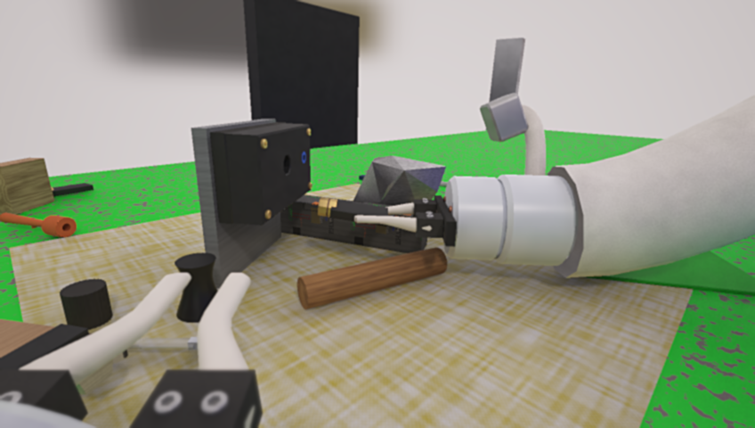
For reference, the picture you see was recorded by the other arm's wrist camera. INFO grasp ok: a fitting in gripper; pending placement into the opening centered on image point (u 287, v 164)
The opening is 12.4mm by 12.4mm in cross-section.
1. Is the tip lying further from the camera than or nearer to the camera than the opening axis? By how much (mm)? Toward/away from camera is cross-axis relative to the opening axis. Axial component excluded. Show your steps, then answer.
Tip at (319, 206), opening at (287, 164)
Gap along the axis ≈ 22.1 mm
Pushed straight in, it lands at (289, 203)
Its miss has a component of 3.8 px further from the camera
Scale that way ≈ 0.54 px/mm
Offset = 3.8 / 0.54 = 7.0 mm
Answer: further, 7.0 mm
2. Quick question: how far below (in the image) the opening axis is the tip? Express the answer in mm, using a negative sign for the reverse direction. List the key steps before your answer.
Tip at (319, 206), opening at (287, 164)
Gap along the axis ≈ 22.1 mm
Pushed straight in, it lands at (289, 203)
Its miss has a component of 38.8 px toward the bottom of the picture
Scale that way ≈ 1.43 px/mm
Offset = 38.8 / 1.43 = 27.1 mm
Answer: 27.1
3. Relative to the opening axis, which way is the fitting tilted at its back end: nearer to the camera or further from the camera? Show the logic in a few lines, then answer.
If it were straight, the fitting would be seen about 73° from end-on
It's seen about 83° from end-on
Its back end leans 83 - 73 = 10° further from the camera, so its tip points nearer to the camera
Answer: further
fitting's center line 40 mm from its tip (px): (375, 214)
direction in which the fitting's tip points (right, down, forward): [-0.99, -0.16, -0.04]
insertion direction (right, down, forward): [-0.99, -0.07, 0.14]
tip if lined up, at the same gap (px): (318, 166)
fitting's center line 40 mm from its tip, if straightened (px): (375, 210)
